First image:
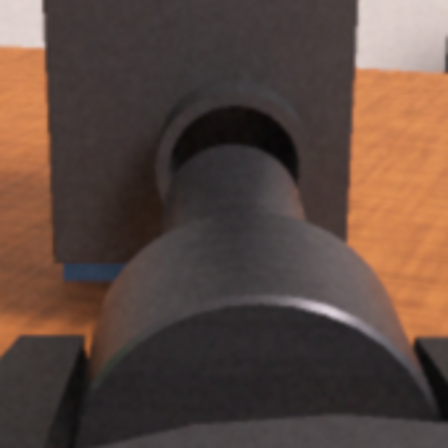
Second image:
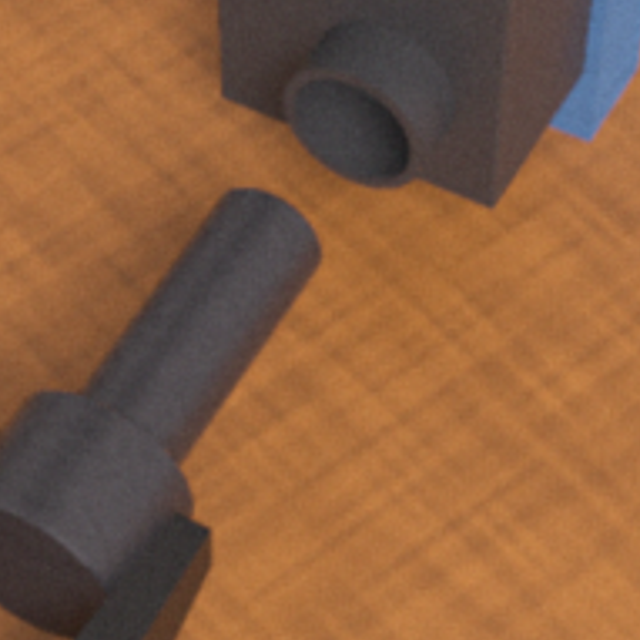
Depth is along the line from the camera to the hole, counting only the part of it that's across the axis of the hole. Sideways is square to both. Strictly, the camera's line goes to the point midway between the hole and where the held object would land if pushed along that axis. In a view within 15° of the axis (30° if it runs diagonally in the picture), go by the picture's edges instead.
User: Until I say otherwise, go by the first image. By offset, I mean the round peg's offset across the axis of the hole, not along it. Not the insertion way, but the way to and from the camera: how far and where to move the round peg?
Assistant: 0.9 mm farther from the camera

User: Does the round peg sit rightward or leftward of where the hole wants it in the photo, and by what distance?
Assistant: Leftward, 1.0 mm

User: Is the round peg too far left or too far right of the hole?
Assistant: left

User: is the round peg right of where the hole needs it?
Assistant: no
